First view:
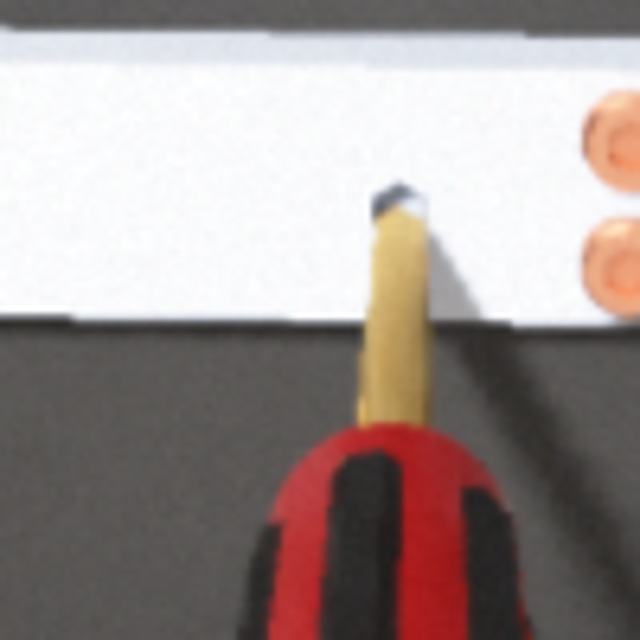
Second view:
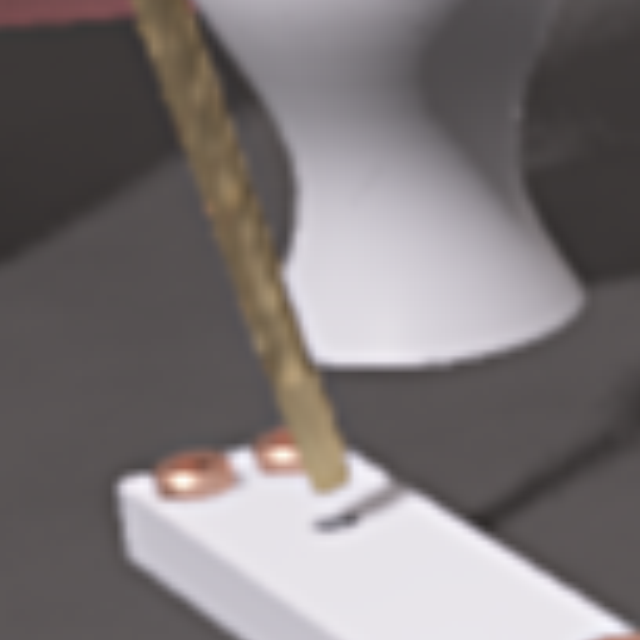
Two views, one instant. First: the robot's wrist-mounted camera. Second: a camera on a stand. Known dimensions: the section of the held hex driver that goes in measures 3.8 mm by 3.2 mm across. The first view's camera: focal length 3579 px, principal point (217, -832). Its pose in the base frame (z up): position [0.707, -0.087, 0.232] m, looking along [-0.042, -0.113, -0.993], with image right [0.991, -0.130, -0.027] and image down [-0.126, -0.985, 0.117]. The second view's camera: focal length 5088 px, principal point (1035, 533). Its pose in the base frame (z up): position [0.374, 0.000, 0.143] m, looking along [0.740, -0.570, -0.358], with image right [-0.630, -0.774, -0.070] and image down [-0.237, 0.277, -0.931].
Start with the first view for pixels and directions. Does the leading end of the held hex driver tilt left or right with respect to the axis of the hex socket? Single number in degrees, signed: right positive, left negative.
1
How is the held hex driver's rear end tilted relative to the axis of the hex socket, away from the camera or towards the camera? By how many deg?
Towards, 13 degrees
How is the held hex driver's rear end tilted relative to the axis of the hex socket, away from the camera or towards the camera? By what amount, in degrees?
Towards, 13 degrees
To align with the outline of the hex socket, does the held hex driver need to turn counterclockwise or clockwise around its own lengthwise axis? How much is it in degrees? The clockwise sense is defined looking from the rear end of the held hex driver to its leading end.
Unclear from this view: probably between 17 degrees clockwise and 11 degrees counterclockwise. I'd look again from closer, or from another side.
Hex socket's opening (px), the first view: (398, 211)
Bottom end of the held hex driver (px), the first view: (399, 234)
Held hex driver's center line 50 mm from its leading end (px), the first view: (395, 422)
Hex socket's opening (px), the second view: (335, 523)
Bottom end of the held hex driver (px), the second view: (332, 484)
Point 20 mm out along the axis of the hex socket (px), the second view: (304, 278)
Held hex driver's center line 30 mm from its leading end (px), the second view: (210, 141)
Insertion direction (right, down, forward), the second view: [0.07, 0.93, 0.36]
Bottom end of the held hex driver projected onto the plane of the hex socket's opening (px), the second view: (337, 522)
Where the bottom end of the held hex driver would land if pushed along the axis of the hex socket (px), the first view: (398, 214)
